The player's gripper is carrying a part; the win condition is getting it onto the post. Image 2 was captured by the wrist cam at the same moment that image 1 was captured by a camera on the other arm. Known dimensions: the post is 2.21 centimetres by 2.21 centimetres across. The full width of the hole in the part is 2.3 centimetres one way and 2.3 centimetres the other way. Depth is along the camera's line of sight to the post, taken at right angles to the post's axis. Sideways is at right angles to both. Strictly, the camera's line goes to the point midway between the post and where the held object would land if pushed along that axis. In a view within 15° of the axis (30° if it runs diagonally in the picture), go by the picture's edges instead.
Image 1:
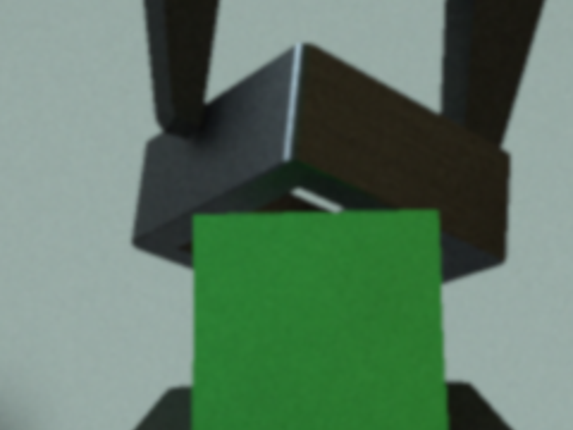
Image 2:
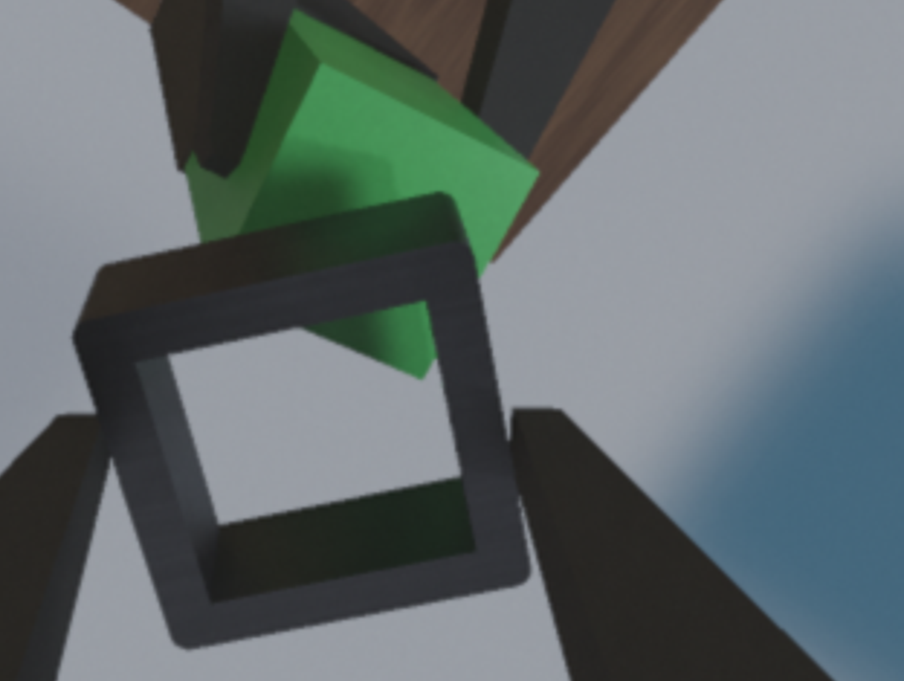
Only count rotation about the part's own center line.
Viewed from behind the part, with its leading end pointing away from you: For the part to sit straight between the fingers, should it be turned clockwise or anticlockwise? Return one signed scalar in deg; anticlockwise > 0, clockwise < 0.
-12
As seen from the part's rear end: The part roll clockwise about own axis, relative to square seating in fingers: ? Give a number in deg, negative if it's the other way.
-12
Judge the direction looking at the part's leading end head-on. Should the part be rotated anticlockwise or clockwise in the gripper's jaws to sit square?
Anticlockwise
